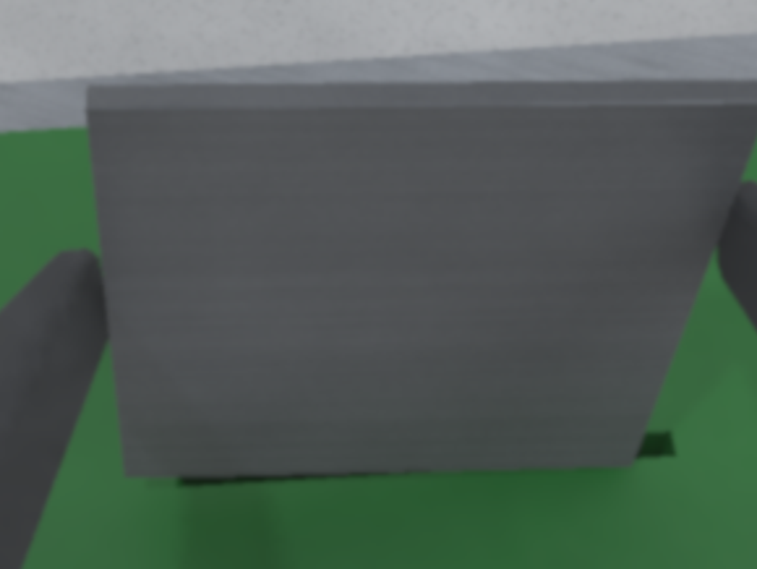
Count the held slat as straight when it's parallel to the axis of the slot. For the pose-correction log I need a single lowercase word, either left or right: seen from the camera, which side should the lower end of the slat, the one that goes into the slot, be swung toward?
right
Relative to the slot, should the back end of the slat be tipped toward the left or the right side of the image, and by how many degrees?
Toward the left side, 4.3 degrees
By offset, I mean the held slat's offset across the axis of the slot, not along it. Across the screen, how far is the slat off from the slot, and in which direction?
6 mm to the left
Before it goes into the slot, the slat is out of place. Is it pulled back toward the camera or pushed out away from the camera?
Pulled back
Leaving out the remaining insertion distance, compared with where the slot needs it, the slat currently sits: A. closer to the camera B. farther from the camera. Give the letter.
A
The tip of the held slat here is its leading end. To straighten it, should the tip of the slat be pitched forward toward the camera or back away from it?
The tip should be pitched back away from the camera.
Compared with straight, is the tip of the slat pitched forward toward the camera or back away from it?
The tip is pitched forward toward the camera.
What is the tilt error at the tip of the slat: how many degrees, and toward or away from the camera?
5.1° toward the camera
